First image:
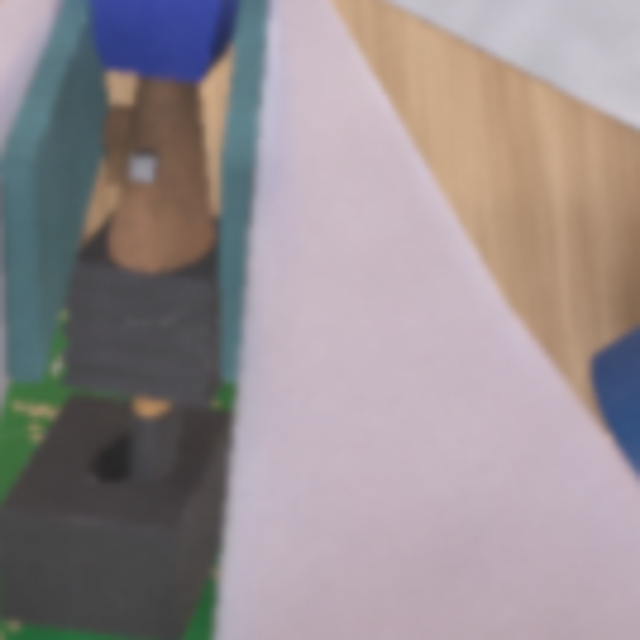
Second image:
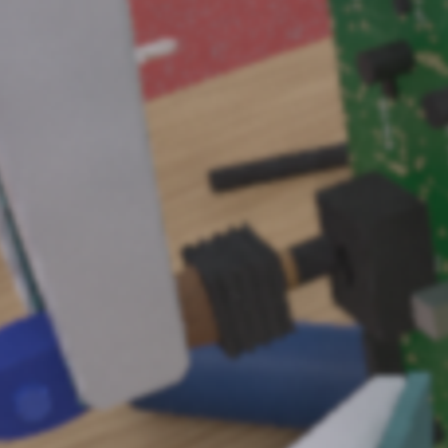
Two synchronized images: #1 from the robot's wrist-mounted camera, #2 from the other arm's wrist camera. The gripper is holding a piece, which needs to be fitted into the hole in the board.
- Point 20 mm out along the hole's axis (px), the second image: (217, 315)

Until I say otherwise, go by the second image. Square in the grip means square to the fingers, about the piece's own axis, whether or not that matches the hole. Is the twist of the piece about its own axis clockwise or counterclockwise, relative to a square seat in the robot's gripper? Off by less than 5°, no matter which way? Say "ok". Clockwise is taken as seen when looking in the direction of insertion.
Clockwise
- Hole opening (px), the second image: (345, 267)
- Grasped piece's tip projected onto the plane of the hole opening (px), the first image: (154, 469)
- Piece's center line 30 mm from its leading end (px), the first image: (166, 121)
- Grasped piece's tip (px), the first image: (154, 463)

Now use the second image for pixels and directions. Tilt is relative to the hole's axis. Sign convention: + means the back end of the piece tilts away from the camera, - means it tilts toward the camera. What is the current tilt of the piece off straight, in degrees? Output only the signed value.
+3.6

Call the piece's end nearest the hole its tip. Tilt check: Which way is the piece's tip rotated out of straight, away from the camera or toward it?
The tip is rotated 3.6° toward the camera.
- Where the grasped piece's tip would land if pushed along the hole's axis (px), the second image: (333, 251)
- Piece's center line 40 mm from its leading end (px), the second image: (70, 359)

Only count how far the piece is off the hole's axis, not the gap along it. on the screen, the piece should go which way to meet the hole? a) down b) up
a

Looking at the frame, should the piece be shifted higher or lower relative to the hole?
Lower

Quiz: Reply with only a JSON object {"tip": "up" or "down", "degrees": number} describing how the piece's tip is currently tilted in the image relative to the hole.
{"tip": "up", "degrees": 1.6}

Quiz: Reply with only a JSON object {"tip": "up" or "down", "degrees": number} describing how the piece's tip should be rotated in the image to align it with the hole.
{"tip": "down", "degrees": 1.6}
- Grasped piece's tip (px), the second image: (329, 252)

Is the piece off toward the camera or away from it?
away
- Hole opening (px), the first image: (119, 456)
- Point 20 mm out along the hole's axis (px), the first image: (113, 239)

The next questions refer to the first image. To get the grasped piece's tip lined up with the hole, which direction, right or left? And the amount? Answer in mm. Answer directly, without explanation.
Left, 2.8 mm

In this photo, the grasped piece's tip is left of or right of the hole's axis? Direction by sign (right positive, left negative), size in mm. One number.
2.8
